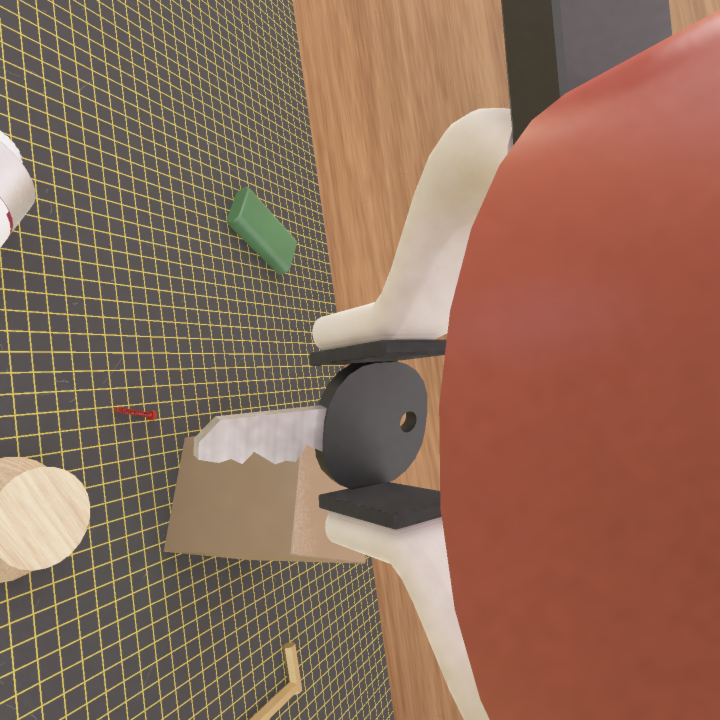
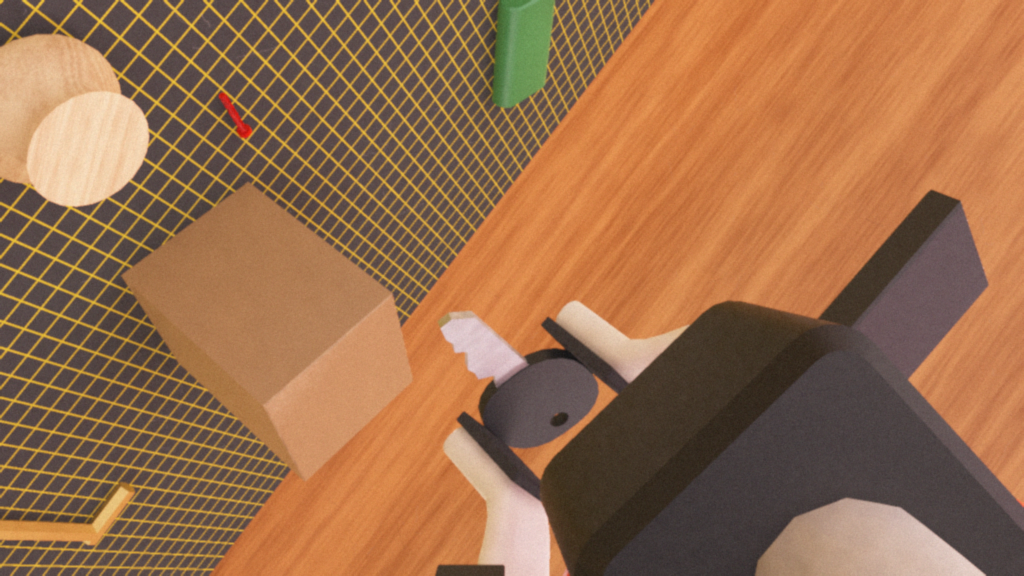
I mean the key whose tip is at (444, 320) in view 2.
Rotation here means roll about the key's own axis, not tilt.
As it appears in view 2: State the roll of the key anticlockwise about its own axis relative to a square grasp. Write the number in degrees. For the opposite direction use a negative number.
-15.5
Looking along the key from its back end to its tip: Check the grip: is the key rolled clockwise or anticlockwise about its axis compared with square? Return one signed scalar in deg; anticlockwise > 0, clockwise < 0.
15.5
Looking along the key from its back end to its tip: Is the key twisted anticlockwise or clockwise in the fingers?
anticlockwise
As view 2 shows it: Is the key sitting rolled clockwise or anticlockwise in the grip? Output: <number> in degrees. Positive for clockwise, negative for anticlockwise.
15.5
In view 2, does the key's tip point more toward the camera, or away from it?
toward
